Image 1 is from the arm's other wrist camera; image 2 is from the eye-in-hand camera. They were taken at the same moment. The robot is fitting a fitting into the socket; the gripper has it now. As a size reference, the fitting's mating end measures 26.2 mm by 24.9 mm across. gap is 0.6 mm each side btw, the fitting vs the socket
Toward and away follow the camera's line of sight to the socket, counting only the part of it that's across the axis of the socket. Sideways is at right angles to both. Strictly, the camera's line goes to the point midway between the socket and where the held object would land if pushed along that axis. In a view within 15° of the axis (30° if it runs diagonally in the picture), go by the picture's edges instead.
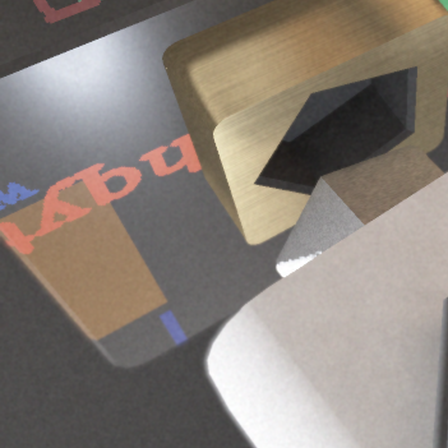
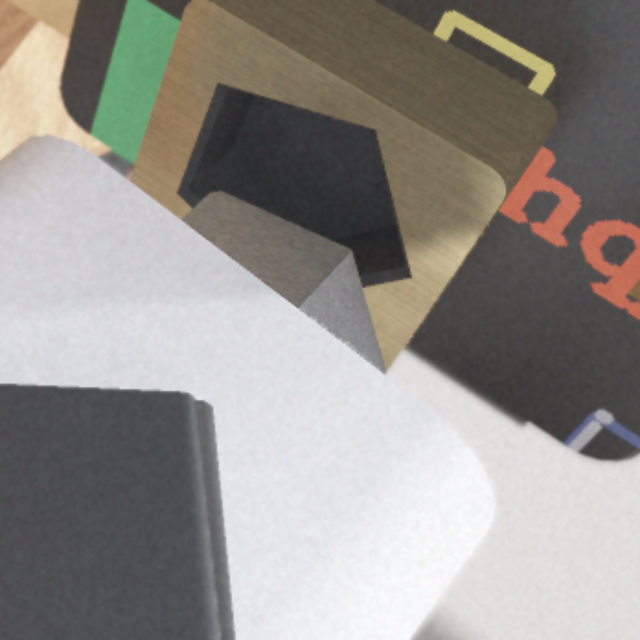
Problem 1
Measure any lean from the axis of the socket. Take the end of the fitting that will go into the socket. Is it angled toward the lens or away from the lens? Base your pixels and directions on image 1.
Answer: Away from the lens
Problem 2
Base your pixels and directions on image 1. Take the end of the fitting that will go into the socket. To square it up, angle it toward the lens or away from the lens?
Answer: Toward the lens
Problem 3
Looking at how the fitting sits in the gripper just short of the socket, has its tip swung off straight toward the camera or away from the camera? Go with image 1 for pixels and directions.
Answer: Its tip has swung 5° away from the camera.
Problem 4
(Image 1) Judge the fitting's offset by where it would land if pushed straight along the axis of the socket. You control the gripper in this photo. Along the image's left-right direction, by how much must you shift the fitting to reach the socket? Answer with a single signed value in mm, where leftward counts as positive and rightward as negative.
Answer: -5.8 mm
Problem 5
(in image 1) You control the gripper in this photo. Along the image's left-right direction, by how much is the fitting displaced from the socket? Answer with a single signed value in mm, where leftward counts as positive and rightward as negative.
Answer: +5.8 mm
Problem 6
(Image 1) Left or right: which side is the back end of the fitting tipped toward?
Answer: Right
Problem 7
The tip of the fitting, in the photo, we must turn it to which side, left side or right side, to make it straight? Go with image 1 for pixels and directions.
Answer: right
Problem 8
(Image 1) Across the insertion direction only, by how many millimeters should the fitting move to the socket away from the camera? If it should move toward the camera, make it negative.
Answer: +1.9 mm
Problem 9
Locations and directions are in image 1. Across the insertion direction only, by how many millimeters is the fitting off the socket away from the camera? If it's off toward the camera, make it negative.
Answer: -1.9 mm
